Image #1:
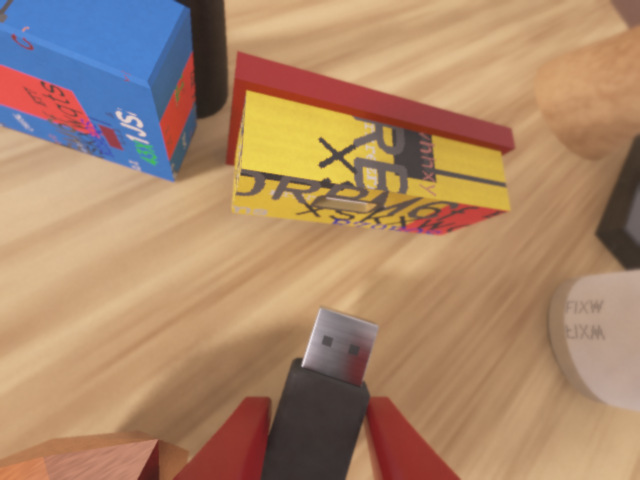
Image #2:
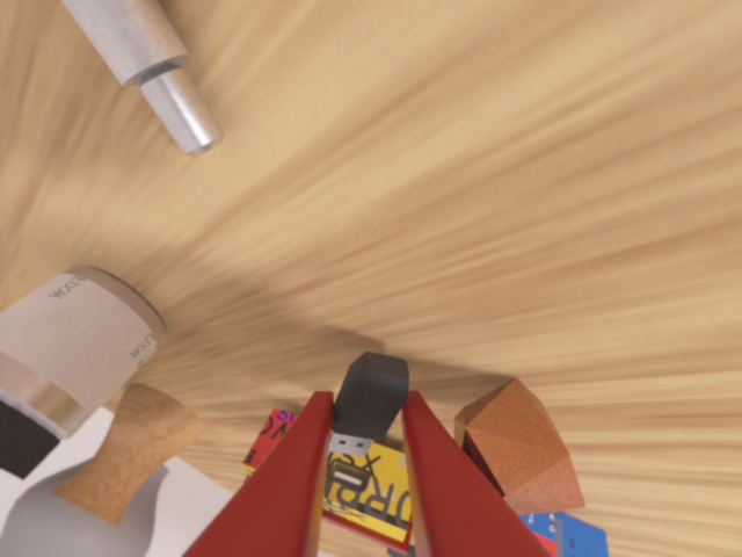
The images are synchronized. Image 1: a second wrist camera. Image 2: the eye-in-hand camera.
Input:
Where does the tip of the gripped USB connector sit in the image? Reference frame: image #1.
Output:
(348, 314)

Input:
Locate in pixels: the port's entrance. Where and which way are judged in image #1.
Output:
(346, 205)

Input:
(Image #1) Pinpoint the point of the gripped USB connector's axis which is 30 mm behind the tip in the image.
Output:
(302, 465)

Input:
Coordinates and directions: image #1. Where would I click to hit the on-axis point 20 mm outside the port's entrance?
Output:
(348, 298)

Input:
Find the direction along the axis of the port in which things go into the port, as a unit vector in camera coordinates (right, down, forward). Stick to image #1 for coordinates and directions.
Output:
[0.00, -0.97, 0.24]

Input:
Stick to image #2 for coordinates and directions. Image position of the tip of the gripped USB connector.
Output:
(345, 447)

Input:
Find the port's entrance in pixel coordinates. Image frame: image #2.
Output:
(348, 474)

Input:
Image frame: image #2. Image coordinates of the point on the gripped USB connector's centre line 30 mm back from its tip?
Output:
(377, 382)

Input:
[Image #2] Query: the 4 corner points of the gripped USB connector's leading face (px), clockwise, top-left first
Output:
(327, 437), (364, 443), (364, 457), (326, 451)

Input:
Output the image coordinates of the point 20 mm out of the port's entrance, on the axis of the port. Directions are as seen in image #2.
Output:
(346, 451)

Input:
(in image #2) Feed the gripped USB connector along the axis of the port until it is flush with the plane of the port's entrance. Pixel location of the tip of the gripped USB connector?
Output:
(348, 474)

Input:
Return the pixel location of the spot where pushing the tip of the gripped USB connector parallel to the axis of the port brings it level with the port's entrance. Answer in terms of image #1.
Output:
(345, 205)

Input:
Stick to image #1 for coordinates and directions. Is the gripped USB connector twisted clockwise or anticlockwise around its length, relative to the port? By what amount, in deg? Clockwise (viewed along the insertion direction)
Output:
anticlockwise, 19 degrees

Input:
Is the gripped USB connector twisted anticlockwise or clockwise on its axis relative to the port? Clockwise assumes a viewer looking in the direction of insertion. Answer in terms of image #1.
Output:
anticlockwise

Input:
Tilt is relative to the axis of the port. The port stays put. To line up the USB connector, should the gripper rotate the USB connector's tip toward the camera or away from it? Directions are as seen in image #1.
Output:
Rotate the tip 8° away from the camera.

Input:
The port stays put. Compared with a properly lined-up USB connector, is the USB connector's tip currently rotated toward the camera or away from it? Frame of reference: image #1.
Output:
The tip is rotated 8° toward the camera.

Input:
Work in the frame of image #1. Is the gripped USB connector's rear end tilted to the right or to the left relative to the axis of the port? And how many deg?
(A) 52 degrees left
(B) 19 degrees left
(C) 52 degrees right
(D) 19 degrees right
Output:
B

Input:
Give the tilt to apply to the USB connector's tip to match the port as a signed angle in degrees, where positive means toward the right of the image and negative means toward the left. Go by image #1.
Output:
-19°

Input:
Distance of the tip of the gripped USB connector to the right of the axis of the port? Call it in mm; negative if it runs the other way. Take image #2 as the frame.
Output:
0.1
